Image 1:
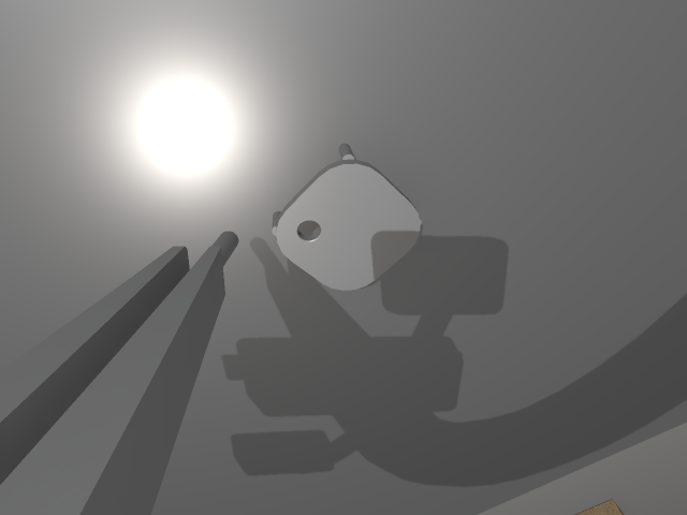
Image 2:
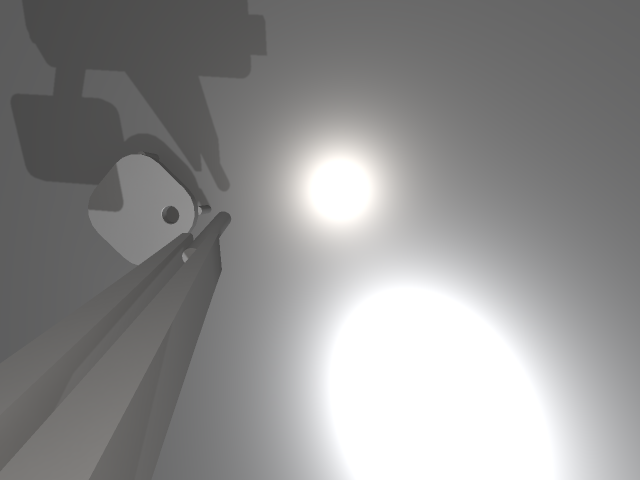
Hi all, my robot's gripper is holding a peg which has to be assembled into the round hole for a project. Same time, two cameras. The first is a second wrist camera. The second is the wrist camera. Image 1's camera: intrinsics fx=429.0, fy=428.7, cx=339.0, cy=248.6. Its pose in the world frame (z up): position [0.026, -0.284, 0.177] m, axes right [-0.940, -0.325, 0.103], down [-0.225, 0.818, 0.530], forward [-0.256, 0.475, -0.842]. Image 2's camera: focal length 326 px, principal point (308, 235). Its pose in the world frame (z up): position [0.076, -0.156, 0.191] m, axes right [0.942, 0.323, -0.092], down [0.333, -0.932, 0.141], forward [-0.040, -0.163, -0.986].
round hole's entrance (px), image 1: (309, 231)
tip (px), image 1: (229, 240)
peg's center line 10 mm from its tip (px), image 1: (222, 248)
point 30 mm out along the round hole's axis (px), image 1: (312, 272)
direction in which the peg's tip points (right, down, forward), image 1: [-0.01, -0.34, 0.94]
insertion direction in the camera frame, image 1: [-0.10, -0.53, 0.84]
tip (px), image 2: (223, 218)
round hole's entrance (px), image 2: (170, 214)
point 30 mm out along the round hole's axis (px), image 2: (136, 220)
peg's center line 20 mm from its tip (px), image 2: (213, 231)
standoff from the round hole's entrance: 6 mm
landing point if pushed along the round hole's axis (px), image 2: (227, 217)
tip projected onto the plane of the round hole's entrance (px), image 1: (230, 232)

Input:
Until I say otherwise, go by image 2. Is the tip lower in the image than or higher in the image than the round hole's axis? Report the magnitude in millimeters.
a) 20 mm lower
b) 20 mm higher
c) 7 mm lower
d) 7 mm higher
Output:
c

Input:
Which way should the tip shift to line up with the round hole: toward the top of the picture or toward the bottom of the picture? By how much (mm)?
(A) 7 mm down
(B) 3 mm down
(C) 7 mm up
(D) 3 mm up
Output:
C

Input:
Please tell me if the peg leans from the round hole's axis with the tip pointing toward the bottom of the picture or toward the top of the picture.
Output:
up

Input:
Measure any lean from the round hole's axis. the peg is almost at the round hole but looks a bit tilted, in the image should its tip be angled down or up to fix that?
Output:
its tip should be angled down.

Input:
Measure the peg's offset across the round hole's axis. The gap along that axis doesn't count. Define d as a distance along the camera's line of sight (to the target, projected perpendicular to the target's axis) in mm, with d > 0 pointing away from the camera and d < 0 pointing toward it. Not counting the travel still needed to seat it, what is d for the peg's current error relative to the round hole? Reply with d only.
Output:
-32

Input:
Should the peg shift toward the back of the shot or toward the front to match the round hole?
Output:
Toward the back

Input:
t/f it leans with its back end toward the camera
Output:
true

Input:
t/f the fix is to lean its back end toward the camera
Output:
false
